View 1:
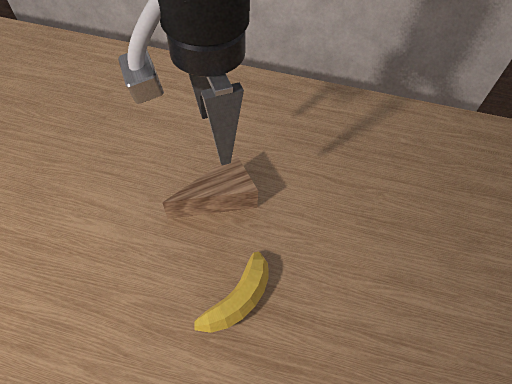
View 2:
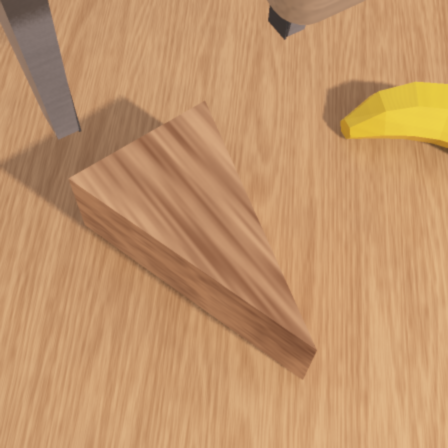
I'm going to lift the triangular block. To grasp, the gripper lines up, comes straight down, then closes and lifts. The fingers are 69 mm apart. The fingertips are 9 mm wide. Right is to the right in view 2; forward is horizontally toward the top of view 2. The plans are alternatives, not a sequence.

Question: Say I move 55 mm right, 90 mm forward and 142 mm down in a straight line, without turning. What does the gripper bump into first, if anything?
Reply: The triangular block

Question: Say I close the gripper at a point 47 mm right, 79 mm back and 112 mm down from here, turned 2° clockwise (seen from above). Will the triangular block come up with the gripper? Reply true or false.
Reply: false

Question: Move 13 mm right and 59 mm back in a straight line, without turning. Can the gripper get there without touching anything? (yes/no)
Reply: yes
